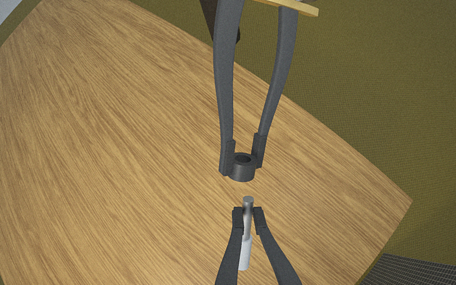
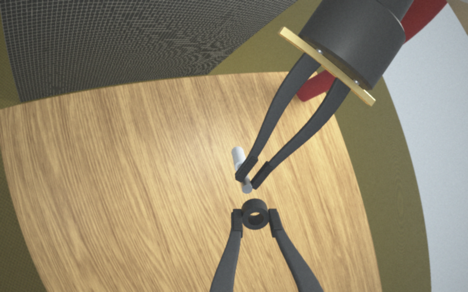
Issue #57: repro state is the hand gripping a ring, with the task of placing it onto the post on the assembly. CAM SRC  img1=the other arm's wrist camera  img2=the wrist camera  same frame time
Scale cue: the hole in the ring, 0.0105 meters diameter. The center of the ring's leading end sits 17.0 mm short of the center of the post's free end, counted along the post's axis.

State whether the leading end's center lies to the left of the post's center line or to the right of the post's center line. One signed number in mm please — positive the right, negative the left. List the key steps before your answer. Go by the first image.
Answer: Leading end at (240, 174), post at (248, 199)
Gap along the axis ≈ 17.0 mm
Pushed straight on, it lands at (239, 195)
Its miss has a component of 9.2 px to the left
Scale that way ≈ 1.45 px/mm
Offset = 9.2 / 1.45 = 6.3 mm
Final answer: -6.3
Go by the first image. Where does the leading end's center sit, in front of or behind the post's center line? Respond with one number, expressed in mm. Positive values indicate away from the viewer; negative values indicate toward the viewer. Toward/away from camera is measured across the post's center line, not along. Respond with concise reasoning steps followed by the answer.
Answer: The first image: leading end at (240, 174), post at (248, 199)
The second image: leading end at (254, 209), post at (247, 189)
Let g be the gap along the axis, d the offset away from the first image's camera, and s the offset to the right in the first image
s ≈ -6.4 mm
In the first image it looks 15.6 mm out along the axis: 0.8 g + 0.61 d + 0.01 s = 15.6
In the second image it looks 1.2 mm across the axis (right is positive): -0.79 d - 0.61 s = 1.2
Solving: g = 17.0 mm, d = 3.4 mm
Final answer: 3.4
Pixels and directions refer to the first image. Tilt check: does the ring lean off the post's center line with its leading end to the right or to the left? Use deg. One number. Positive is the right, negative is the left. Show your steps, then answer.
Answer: Leading end at (240, 174)
10 mm back along its center line: (242, 161)
If it were straight, that would be at (241, 161)
The difference has a component of 1.3 px to the right
At about 1.56 px/mm, that's 1.3 / 1.56 = 0.8 mm
Its rear end leans asin(0.8 / 10) = 5° that way, so its leading end points to the left
Final answer: -5
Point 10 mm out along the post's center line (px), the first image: (249, 187)
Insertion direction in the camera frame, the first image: [-0.02, 0.91, 0.41]
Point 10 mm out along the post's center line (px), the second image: (249, 196)
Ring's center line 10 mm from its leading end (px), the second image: (255, 217)
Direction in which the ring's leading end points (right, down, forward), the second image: [-0.01, -0.32, 0.95]
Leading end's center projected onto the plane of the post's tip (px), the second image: (250, 196)
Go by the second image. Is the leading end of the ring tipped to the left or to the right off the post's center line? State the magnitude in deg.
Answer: Right, 3°
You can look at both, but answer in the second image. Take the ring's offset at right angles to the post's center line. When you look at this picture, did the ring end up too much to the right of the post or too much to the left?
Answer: right
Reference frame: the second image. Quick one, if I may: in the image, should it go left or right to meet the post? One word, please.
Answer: left
